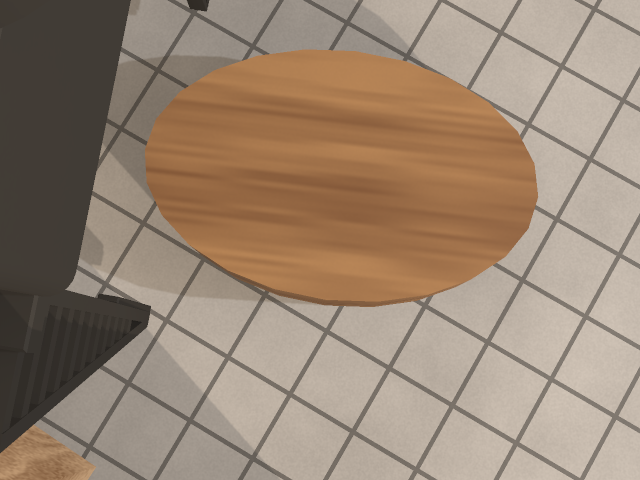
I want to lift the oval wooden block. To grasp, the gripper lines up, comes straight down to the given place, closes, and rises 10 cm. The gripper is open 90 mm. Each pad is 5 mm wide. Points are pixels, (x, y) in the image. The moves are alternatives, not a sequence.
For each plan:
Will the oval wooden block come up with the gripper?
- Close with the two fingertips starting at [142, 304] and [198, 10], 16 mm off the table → No
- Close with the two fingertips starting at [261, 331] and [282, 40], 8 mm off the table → Yes
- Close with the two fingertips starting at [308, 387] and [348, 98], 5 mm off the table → No
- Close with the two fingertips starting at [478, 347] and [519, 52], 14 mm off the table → No
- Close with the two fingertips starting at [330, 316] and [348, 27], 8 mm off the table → Yes
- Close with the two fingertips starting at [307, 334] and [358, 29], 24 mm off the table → Yes
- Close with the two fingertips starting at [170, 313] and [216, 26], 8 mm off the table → No
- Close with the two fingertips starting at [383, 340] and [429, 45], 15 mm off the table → Yes
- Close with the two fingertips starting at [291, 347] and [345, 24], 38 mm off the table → No
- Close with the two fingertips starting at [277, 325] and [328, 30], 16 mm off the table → Yes
